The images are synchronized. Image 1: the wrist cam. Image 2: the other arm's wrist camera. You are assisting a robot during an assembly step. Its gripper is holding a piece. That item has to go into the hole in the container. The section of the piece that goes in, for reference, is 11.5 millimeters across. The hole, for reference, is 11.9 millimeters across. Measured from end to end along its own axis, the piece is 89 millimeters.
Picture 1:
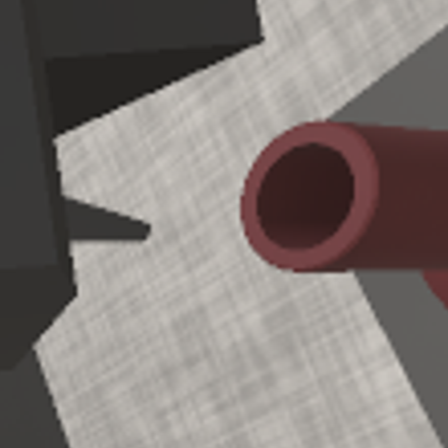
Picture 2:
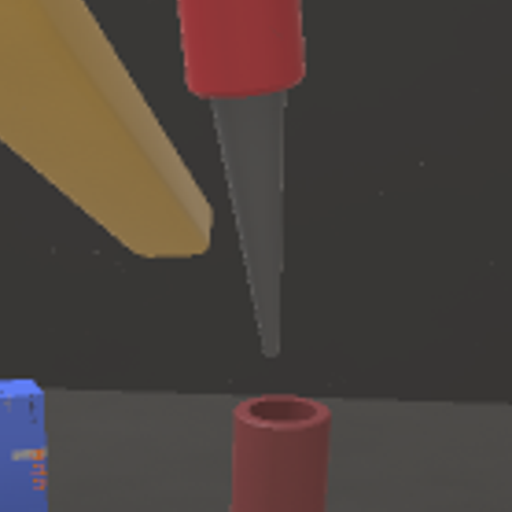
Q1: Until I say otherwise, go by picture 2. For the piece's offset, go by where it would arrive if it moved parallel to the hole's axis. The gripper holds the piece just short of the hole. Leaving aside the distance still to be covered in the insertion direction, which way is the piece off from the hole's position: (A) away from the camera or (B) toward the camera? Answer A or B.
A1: B
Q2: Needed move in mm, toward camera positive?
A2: -11.3 mm
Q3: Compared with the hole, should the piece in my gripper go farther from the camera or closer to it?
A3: It should go farther from the camera.
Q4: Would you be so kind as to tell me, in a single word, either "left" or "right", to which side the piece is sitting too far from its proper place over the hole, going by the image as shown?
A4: left
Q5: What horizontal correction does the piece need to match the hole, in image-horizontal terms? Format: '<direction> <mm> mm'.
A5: right 2.2 mm
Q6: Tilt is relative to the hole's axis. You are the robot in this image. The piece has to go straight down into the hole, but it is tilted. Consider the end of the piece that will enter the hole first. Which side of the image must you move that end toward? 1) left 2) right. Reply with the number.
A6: 1
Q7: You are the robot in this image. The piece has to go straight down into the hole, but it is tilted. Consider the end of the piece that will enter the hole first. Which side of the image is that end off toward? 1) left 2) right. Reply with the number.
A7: 2
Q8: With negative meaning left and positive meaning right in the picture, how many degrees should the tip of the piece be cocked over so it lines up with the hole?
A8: -7°
